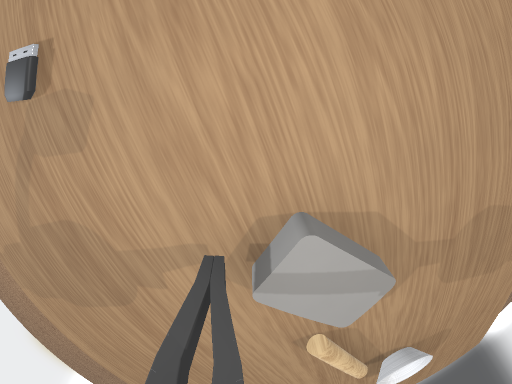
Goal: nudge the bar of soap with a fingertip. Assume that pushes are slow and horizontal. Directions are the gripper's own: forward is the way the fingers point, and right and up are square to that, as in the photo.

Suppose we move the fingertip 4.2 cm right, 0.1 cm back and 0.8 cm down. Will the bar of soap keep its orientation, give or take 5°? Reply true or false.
true
